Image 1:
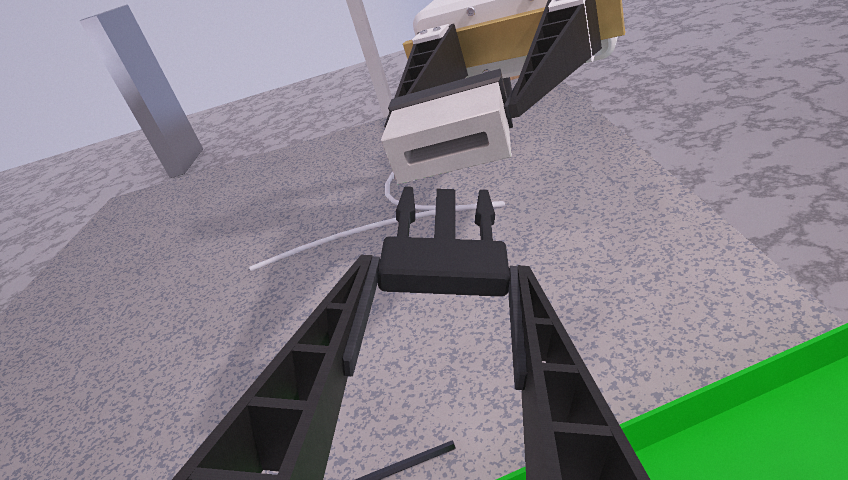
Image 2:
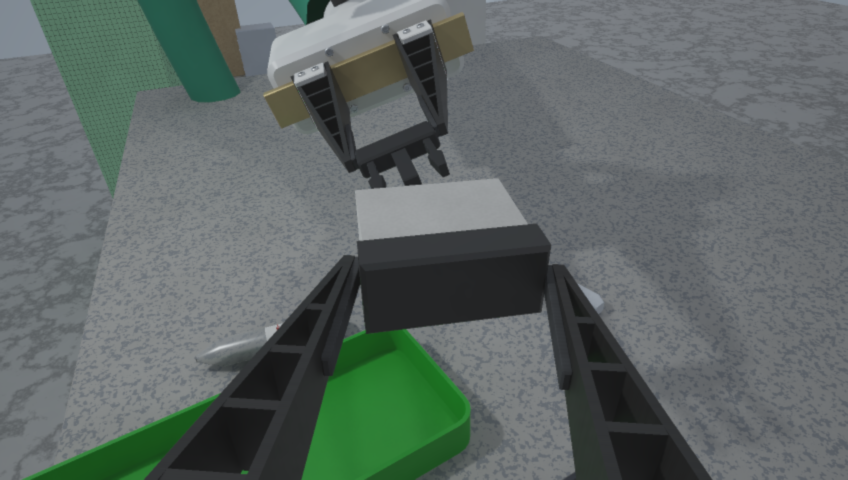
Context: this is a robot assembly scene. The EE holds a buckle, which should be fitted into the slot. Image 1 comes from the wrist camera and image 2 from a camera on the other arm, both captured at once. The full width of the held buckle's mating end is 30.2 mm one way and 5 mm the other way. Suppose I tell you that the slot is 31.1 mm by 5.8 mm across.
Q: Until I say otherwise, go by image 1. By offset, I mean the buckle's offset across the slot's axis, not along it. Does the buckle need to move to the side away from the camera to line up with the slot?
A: No

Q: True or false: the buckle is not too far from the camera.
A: False

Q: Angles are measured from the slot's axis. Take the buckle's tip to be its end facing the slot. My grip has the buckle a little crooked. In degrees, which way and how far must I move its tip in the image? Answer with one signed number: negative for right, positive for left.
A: -3°

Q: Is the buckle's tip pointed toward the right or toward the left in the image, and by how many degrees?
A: Toward the left, 3°

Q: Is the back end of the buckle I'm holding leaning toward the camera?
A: No.

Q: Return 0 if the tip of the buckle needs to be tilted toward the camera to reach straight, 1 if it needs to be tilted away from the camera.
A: 1

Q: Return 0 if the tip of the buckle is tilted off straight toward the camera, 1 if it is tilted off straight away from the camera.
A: 0

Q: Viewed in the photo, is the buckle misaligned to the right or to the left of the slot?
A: Right

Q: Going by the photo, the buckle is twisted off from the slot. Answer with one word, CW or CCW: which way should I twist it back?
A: CCW

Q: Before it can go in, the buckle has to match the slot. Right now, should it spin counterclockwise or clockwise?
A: counterclockwise

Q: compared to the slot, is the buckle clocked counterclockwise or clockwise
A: clockwise
